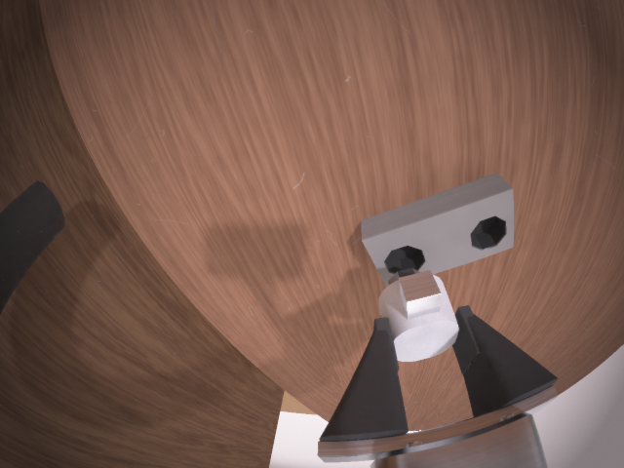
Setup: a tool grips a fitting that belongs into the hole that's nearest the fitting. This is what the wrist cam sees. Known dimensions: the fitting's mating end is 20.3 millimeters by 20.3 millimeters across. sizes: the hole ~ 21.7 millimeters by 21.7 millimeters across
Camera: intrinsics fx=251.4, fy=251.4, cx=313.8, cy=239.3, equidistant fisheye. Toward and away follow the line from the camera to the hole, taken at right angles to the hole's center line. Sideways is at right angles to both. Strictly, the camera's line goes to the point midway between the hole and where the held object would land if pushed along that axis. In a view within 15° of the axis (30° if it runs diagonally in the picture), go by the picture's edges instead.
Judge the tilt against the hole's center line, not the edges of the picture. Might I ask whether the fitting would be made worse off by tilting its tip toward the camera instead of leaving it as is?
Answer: No
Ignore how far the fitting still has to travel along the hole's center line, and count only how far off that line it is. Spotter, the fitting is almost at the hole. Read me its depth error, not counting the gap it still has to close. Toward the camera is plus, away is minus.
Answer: -6.8 mm
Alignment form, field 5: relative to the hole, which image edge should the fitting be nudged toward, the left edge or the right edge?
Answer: Right edge
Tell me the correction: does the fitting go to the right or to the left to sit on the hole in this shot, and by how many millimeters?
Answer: To the right, 1.6 millimeters
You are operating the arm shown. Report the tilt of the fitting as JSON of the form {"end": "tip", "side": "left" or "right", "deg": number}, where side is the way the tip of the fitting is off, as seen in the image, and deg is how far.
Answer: {"end": "tip", "side": "left", "deg": 8}
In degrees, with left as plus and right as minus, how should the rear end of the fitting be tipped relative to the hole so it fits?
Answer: +8°
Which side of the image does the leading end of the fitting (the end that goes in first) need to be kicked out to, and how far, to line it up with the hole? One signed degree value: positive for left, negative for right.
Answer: -8°
